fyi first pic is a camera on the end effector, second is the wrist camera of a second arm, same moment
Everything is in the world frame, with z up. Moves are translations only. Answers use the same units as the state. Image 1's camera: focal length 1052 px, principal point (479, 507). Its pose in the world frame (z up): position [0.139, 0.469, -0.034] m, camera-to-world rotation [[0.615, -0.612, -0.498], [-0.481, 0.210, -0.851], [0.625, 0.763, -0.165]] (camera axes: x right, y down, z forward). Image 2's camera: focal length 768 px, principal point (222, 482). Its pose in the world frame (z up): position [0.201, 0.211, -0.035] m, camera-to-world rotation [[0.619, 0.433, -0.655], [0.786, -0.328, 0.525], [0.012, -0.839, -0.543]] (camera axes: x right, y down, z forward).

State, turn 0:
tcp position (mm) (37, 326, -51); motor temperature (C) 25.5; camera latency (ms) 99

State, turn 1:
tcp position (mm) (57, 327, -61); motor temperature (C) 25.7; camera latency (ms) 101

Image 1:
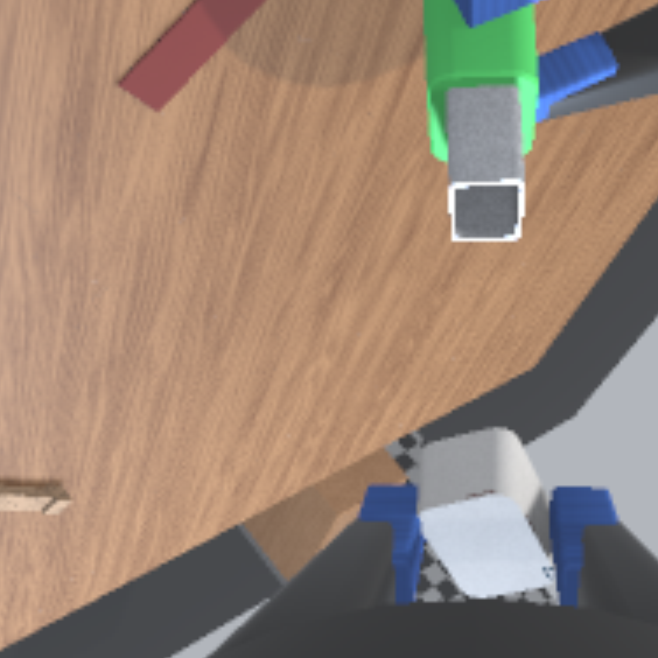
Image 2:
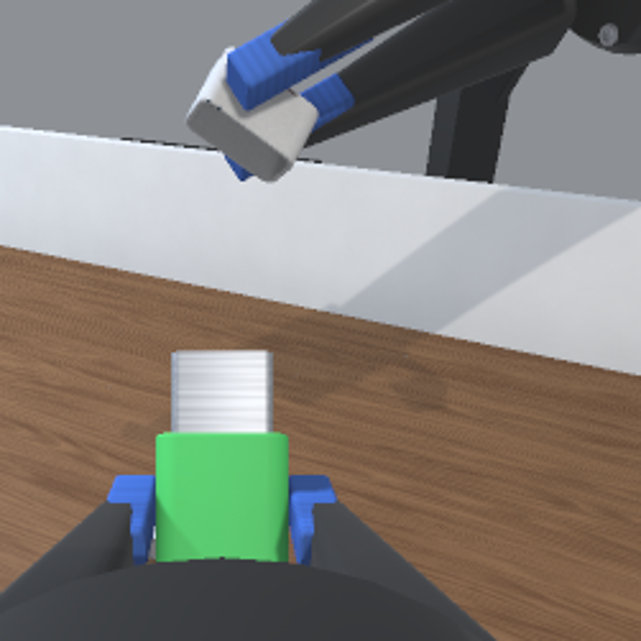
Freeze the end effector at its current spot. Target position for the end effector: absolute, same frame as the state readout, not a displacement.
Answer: (57, 327, -61)

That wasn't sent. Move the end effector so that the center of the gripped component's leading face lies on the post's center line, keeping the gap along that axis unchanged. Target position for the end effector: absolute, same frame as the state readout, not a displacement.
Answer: (56, 323, -60)

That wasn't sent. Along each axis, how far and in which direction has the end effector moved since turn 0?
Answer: (20, 1, -10)
